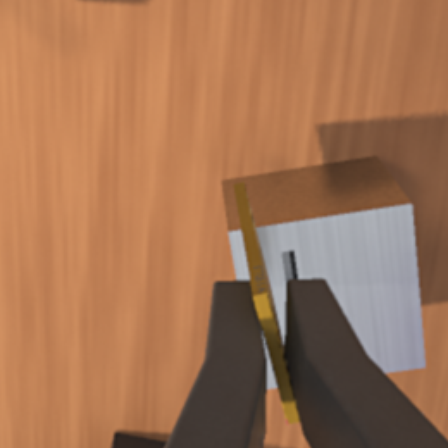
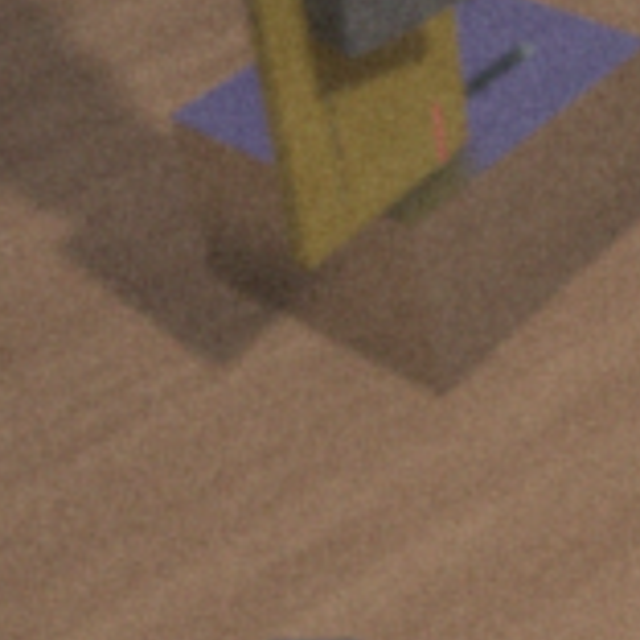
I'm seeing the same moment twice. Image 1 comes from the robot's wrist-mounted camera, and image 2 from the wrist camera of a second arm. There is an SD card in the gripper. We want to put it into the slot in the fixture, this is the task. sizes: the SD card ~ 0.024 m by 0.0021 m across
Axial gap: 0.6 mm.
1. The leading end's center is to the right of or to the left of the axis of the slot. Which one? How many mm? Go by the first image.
5.1 mm left
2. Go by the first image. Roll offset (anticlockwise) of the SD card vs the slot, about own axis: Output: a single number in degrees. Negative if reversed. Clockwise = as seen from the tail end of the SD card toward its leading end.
4
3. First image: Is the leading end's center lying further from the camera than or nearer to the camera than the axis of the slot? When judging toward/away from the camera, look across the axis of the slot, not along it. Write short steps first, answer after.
The first image: leading end at [252, 236], slot at [295, 303]
The second image: leading end at [386, 199], slot at [456, 99]
Let g be the gap along the axis, d the offset away from the first image's camera, and s the offset to the right in the first image
s ≈ -5.1 mm
In the first image it looks -13.6 mm out along the axis: 0.62 g + 0.79 d + 0.02 s = -13.6
In the second image it looks -8.1 mm across the axis (right is positive): 0.68 d - 0.74 s = -8.1
Solving: g = 0.5 mm, d = -17.5 mm
So: Nearer
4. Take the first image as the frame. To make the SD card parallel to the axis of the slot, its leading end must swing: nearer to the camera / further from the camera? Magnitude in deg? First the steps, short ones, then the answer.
If it were straight, the SD card would be seen about 32° from end-on
It's seen about 34° from end-on
Its tail end leans 34 - 32 = 2° further from the camera, so its leading end points nearer to the camera
So: 2° further
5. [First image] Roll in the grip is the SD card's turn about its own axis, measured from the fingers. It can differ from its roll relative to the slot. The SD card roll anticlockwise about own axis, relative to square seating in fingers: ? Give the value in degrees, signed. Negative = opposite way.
13
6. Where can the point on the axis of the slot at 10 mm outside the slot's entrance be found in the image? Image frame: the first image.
[305, 338]
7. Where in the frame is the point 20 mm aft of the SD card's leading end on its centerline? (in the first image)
[266, 306]
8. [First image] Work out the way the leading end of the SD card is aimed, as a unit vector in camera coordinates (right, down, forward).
[0.01, -0.32, 0.95]
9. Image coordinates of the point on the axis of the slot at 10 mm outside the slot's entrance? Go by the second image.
[444, 18]
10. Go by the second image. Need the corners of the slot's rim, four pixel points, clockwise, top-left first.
[366, 154], [521, 42], [538, 48], [384, 162]
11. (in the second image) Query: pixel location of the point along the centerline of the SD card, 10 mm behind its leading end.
[372, 112]
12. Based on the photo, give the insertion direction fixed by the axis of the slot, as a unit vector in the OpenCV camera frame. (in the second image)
[0.07, 0.83, 0.55]
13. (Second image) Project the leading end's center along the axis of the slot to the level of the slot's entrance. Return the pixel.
[387, 204]
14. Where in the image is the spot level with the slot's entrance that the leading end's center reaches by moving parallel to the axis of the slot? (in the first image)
[252, 234]
